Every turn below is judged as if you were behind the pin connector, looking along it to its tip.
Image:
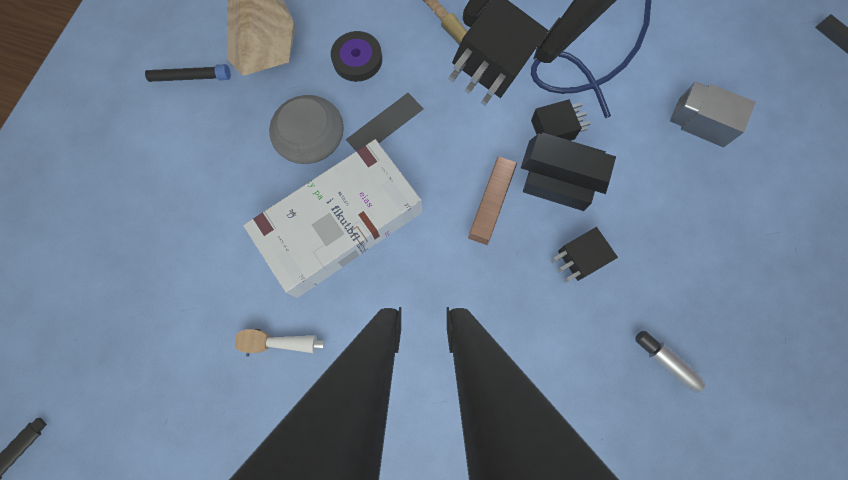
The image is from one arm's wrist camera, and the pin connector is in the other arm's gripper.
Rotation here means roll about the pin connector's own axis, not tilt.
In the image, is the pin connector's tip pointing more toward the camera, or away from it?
toward
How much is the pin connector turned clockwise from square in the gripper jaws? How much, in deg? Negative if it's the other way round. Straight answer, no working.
-14
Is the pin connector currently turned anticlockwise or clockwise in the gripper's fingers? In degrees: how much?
anticlockwise, 14°
